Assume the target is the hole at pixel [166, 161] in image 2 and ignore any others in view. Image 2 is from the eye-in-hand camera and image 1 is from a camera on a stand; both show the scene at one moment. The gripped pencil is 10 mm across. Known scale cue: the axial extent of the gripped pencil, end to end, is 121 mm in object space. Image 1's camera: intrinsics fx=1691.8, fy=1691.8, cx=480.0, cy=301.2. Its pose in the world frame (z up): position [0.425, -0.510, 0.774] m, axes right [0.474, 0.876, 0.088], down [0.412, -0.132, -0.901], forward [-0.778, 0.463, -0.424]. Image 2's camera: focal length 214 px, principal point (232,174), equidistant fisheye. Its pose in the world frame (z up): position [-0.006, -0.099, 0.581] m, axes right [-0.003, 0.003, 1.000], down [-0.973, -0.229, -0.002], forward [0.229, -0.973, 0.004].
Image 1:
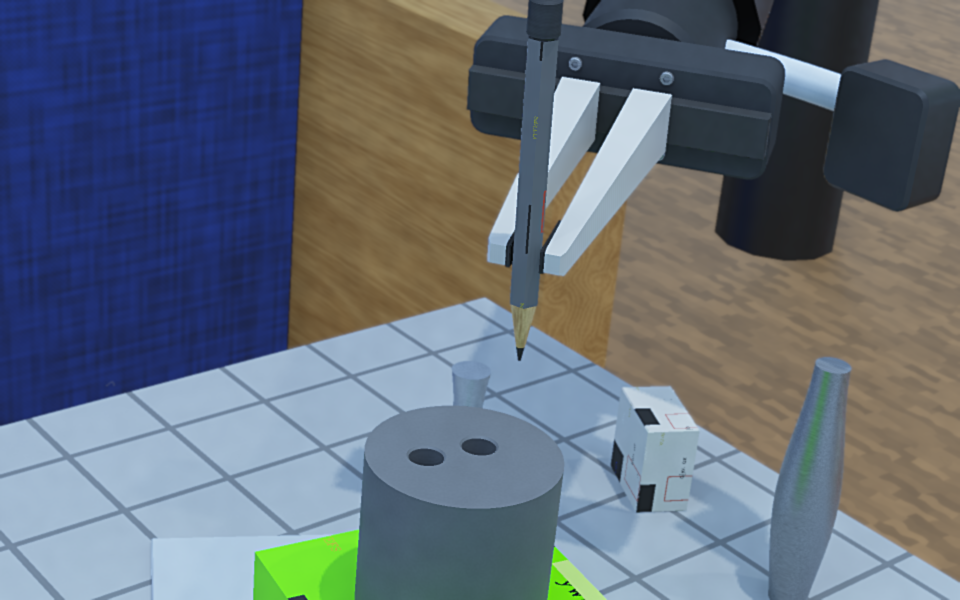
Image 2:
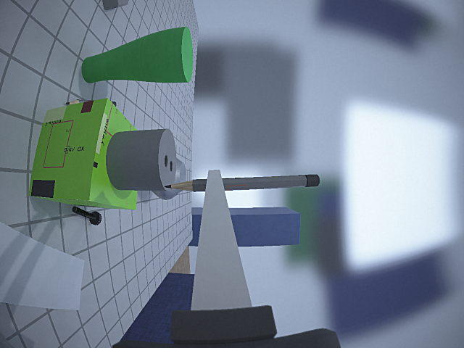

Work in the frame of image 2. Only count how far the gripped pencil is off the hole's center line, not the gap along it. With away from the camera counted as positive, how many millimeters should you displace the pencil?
35.1 mm
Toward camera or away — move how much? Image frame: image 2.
35.1 mm away from the camera.
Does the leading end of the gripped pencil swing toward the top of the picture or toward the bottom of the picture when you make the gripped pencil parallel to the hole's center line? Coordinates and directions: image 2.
up
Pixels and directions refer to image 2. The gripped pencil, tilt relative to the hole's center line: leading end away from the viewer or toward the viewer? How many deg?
toward, 5°
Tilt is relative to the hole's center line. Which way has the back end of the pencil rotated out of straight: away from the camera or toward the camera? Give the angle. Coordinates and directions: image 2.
Away from the camera, 5°
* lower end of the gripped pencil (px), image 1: (519,360)
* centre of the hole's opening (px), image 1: (479,445)
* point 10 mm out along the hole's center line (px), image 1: (482,416)
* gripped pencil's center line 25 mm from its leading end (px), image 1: (524,291)
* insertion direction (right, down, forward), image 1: [-0.09, 0.90, 0.42]
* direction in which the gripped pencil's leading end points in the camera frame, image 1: [-0.05, 0.87, 0.49]
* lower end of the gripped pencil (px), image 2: (164,186)
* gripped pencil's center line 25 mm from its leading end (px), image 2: (197,185)
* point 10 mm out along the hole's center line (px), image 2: (176,160)
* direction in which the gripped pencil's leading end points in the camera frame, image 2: [-1.00, 0.04, -0.08]
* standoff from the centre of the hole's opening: 9.5 mm
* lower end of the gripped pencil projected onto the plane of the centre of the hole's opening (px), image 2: (153,186)
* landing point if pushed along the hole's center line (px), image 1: (516,386)
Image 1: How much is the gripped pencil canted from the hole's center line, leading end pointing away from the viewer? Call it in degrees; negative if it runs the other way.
5
